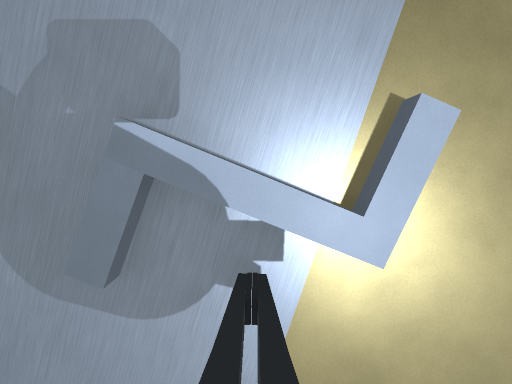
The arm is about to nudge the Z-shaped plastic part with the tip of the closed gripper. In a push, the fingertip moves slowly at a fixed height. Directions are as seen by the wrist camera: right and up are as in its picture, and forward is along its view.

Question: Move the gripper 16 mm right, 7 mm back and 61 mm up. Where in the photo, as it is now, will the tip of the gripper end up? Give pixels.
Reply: (287, 151)

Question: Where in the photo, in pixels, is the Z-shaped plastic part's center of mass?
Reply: (255, 193)

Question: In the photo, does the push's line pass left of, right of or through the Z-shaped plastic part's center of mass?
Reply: Right of it

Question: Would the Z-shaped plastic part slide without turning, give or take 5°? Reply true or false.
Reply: false

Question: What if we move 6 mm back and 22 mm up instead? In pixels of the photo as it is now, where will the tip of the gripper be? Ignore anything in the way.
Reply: (251, 239)
